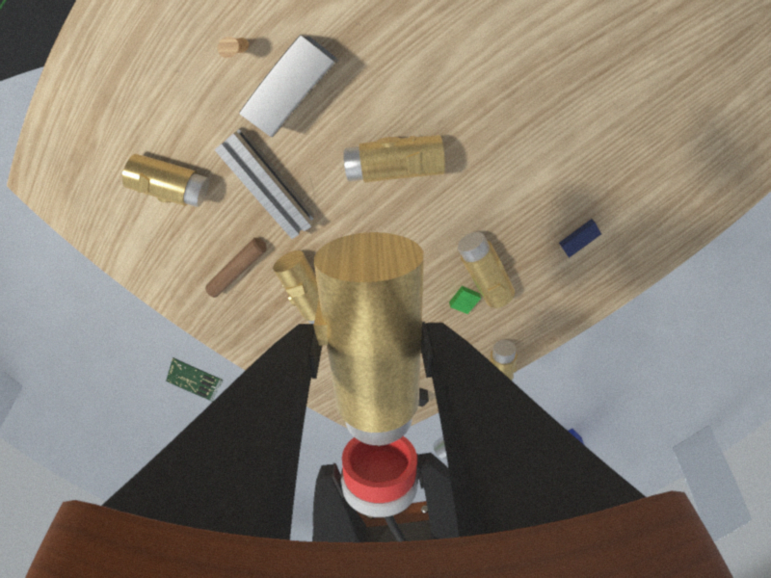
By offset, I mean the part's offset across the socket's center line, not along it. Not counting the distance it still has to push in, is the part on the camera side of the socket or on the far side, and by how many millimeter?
On the camera side, 2.0 mm.

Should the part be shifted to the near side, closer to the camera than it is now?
No

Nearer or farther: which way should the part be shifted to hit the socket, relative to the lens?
Farther

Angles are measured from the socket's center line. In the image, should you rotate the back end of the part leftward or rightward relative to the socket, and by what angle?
Rightward, 1.7°

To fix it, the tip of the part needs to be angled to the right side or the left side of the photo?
It needs to be angled to the left side.

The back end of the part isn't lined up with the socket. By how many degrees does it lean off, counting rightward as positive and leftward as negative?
-1.7°

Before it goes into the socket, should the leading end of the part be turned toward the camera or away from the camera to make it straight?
toward

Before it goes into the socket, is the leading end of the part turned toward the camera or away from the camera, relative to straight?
away

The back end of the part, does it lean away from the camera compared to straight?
No
